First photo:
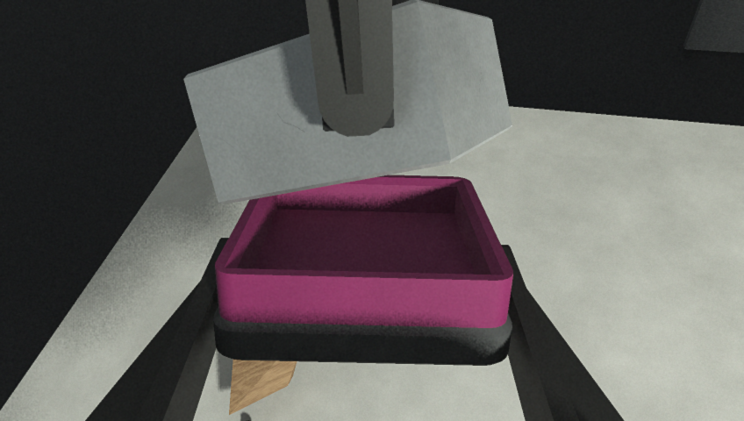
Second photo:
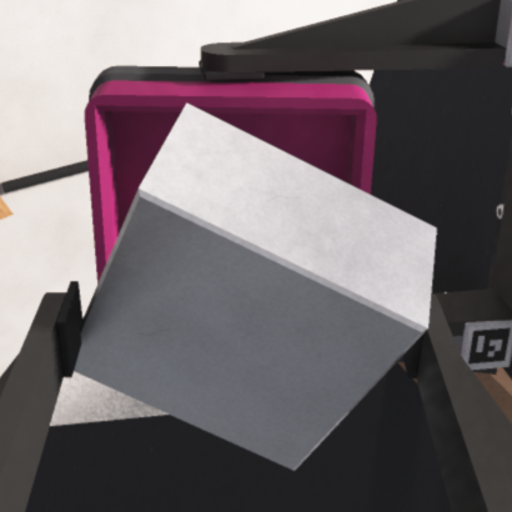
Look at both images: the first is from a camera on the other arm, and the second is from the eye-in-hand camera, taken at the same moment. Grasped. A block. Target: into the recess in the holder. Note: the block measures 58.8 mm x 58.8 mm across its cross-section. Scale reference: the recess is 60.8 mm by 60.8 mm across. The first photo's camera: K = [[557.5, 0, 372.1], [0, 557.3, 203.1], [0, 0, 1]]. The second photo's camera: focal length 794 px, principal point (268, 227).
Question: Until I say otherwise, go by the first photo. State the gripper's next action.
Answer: Swing the block's tail end 14.8 deg to the right and 13.6 deg toward the viewer, pivoting on its leading end. Roll it 24.1 deg anticlockwise, as seen from its tail end. Move the block 3 mm to the left and 7 mm away from the viewer. Then slide it straight in.
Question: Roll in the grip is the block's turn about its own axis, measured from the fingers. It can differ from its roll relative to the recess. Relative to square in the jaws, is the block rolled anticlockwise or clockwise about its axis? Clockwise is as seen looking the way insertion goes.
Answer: Clockwise
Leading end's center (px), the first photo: (378, 163)
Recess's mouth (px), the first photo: (366, 215)
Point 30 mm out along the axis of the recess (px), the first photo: (368, 111)
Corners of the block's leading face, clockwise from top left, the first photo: (224, 204), (337, 163), (509, 129), (449, 164)
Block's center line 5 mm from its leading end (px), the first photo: (374, 144)
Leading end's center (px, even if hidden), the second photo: (260, 252)
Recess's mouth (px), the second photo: (230, 230)
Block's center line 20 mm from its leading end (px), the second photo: (239, 312)
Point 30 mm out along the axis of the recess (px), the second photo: (228, 288)
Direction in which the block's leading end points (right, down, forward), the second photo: [0.21, -0.63, 0.75]
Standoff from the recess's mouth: 18 mm
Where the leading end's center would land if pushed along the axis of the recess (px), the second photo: (259, 220)
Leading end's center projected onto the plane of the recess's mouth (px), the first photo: (376, 226)
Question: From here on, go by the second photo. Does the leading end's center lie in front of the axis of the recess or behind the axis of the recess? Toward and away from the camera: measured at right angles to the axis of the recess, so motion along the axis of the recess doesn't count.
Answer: In front
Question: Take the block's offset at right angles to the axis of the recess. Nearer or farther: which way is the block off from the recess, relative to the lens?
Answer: Nearer
